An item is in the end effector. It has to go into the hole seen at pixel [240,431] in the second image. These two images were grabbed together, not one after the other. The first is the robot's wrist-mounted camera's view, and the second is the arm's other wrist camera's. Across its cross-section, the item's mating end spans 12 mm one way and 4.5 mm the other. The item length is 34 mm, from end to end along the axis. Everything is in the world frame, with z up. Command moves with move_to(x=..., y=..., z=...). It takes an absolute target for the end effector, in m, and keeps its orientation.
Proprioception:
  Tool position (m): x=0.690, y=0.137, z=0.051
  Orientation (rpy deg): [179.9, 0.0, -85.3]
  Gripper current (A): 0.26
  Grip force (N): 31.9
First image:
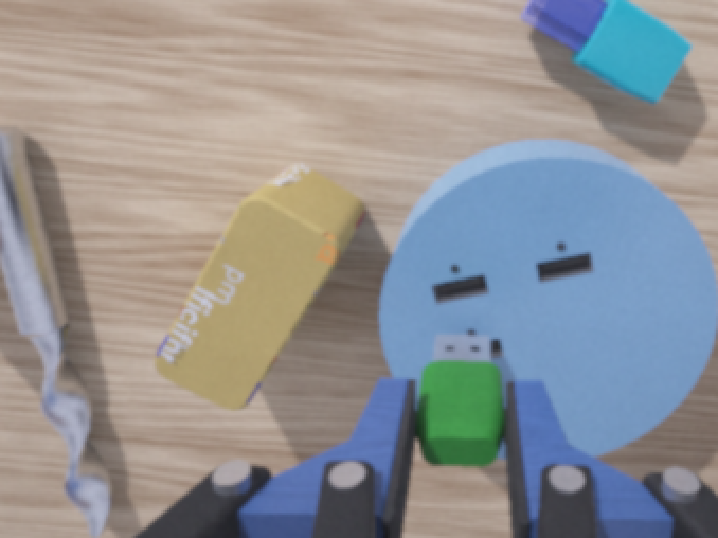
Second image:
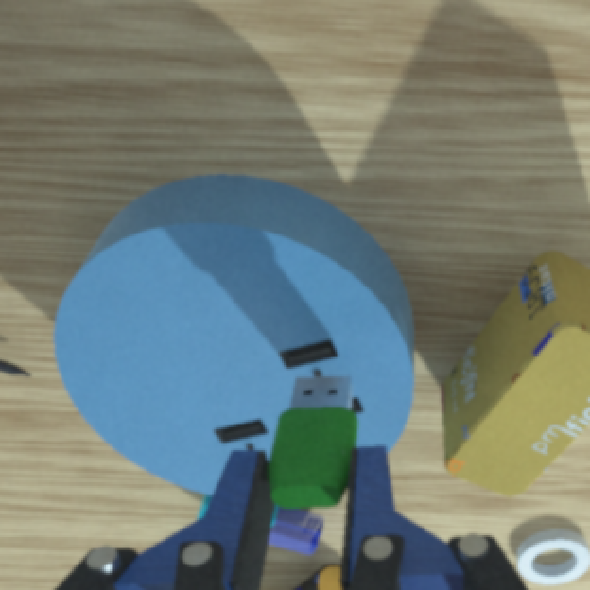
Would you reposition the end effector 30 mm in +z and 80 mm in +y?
move_to(x=0.690, y=0.217, z=0.081)
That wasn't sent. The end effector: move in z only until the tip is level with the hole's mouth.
move_to(x=0.690, y=0.137, z=0.047)
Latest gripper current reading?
0.26 A
